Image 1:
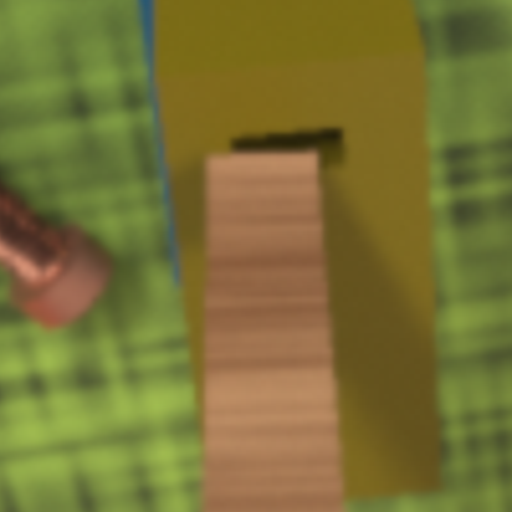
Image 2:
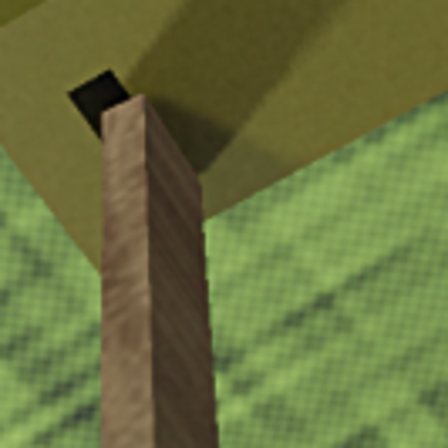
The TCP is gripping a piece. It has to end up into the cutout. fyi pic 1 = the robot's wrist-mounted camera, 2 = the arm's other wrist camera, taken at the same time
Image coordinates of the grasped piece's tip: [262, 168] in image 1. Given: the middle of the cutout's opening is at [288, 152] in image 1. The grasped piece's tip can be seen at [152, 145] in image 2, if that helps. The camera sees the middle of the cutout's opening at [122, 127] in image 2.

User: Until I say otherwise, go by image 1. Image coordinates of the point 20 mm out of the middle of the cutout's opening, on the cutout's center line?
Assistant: [306, 301]
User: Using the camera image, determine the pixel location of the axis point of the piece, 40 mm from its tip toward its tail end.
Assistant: [273, 503]
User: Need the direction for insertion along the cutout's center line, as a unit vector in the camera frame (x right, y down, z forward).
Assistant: [-0.07, -0.53, 0.85]
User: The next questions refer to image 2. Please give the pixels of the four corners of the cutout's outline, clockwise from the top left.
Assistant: [65, 93], [110, 68], [177, 161], [133, 185]
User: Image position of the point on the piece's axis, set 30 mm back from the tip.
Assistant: [161, 406]
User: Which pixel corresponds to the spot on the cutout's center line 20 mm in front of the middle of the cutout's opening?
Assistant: [125, 278]
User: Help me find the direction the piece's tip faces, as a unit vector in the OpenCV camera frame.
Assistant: [-0.03, -0.51, 0.86]
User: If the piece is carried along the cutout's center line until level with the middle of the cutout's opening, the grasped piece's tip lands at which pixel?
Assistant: [152, 143]
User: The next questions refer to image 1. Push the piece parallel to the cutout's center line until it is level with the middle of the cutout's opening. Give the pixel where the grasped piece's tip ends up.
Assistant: [262, 166]
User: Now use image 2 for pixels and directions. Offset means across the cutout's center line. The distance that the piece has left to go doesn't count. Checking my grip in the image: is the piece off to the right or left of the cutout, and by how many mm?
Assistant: Right, 2.1 mm
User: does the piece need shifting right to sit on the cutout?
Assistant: no
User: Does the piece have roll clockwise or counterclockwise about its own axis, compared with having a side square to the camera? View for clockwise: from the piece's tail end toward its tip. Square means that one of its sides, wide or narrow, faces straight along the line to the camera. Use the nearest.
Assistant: counterclockwise
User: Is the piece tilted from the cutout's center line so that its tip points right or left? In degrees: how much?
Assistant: 0°
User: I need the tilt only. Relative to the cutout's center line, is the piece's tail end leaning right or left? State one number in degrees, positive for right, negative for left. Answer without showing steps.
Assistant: 0
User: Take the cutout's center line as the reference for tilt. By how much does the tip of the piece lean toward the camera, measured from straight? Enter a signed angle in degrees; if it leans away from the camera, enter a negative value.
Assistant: 2°
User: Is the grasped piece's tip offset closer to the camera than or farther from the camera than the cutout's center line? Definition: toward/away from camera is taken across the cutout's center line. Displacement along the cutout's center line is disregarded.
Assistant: farther
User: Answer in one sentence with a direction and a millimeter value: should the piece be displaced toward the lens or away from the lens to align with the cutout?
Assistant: It should be displaced 1.3 mm toward the lens.
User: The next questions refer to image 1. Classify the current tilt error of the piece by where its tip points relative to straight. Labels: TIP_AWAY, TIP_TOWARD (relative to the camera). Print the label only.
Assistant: TIP_AWAY
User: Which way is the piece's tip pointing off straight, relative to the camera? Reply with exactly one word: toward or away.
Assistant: away
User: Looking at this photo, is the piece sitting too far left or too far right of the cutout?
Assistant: It's sitting too far left.
